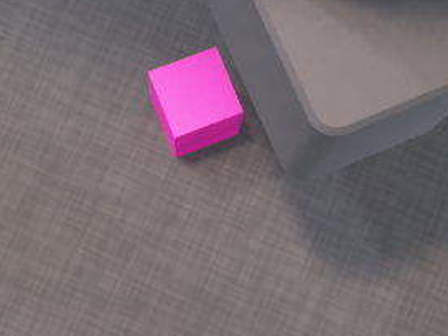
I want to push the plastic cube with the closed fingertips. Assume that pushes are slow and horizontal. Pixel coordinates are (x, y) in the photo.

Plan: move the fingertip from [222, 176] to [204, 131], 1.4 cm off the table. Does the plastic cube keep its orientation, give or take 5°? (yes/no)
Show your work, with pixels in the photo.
In the photo, it goes mostly up.
The center of mass is at [194, 104].
The push's line passes through the center of mass.
Pushing up, through the center of mass, slides it with almost no turn.
Answer: yes
